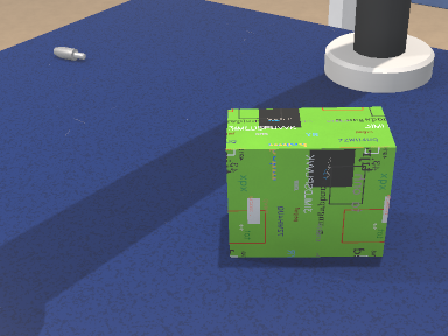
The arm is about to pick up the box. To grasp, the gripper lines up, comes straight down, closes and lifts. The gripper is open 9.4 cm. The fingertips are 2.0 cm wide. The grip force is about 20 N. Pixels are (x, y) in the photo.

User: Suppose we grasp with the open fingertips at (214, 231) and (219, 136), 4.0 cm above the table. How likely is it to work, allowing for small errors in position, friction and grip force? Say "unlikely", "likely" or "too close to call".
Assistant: too close to call
